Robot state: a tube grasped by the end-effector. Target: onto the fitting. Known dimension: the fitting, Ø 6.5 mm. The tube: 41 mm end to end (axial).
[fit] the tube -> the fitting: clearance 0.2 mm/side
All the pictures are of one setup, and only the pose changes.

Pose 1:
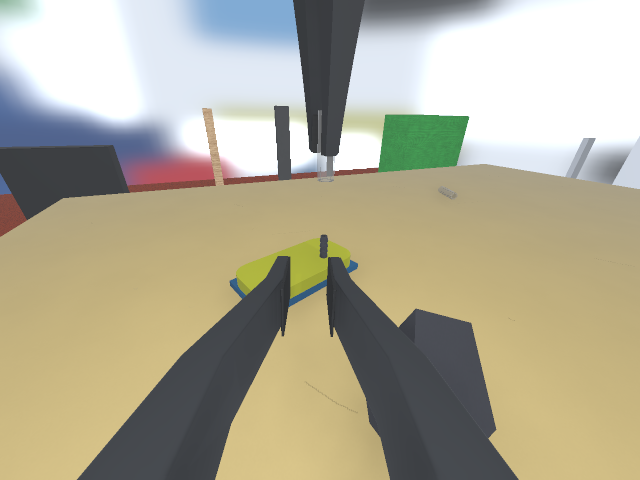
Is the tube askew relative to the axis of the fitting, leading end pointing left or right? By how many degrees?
0°
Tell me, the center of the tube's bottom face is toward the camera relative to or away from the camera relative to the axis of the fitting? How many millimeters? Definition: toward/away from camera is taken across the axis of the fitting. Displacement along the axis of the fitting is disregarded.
0 mm

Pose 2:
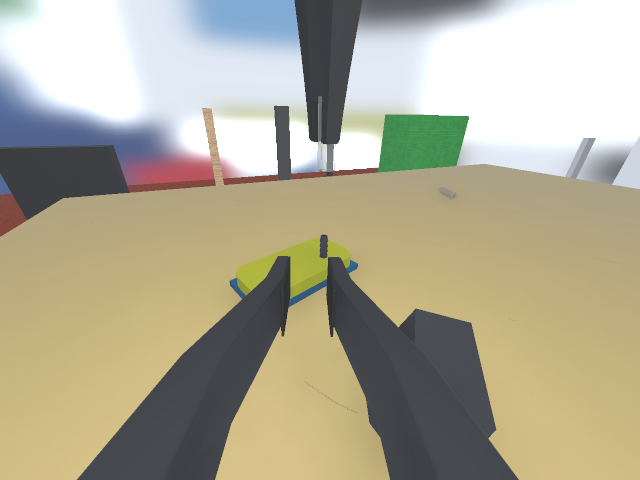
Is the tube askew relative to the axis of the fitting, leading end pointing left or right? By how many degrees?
0°
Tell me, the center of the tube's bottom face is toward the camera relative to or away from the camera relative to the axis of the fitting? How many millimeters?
toward, 1 mm

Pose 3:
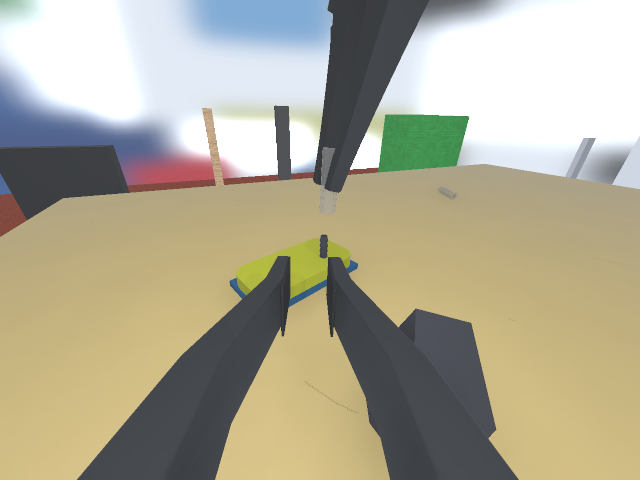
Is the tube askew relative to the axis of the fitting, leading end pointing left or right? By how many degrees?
left, 2°
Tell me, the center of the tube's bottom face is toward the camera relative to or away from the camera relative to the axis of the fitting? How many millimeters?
toward, 5 mm

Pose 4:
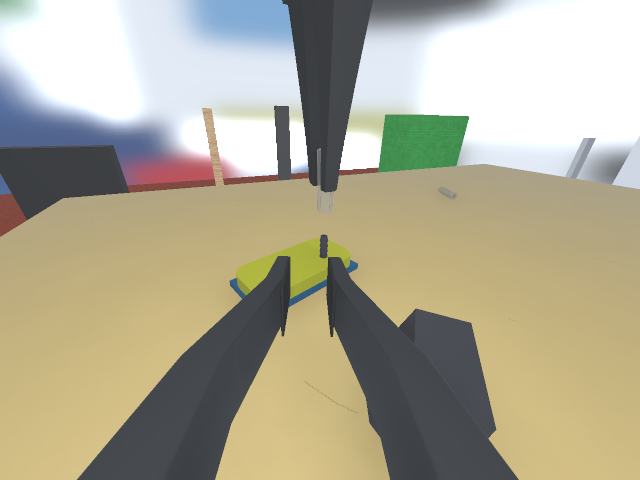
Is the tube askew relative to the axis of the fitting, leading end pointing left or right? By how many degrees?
0°
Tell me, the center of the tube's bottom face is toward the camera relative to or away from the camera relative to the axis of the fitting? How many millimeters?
0 mm

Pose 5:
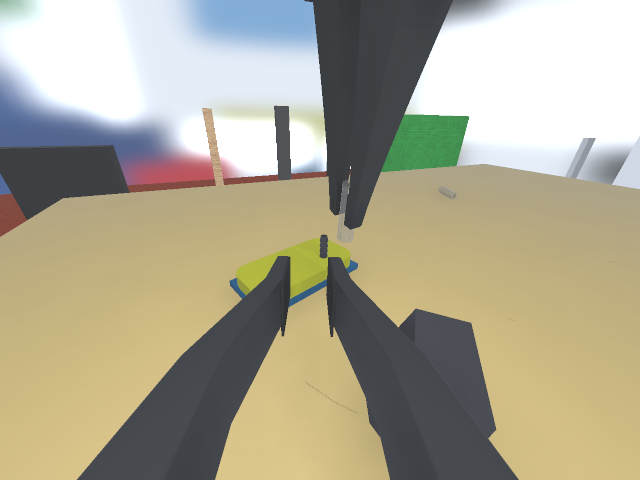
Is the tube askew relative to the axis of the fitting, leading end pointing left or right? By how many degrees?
left, 2°
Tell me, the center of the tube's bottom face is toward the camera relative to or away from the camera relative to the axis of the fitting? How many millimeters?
toward, 10 mm

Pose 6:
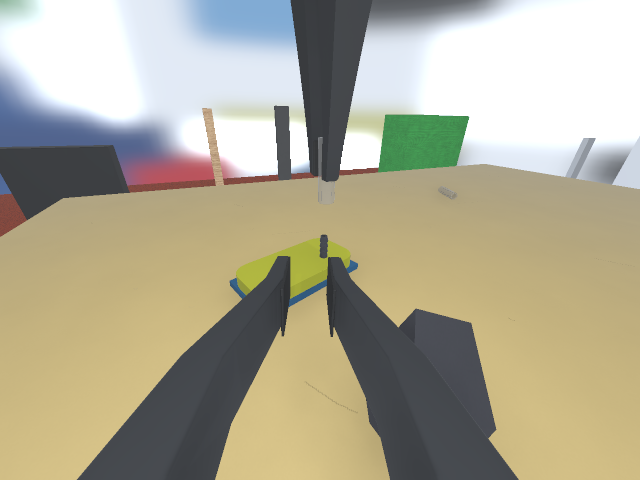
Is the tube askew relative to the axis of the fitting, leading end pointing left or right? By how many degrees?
0°
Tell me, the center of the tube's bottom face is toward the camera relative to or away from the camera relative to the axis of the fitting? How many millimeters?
toward, 2 mm

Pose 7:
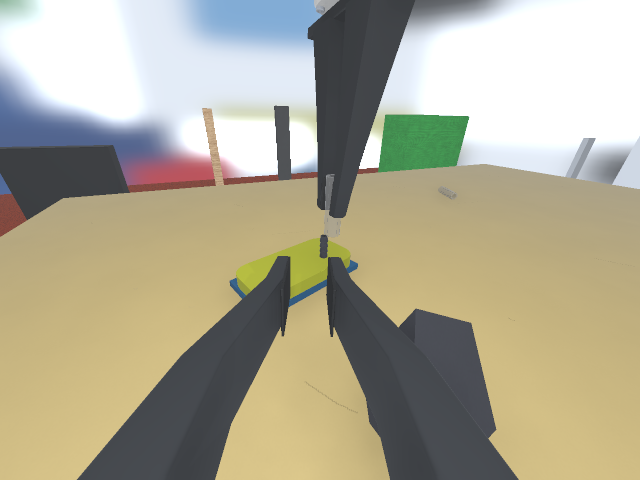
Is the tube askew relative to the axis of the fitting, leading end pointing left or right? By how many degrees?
0°
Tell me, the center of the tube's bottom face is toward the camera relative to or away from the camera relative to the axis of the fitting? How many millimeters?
toward, 6 mm
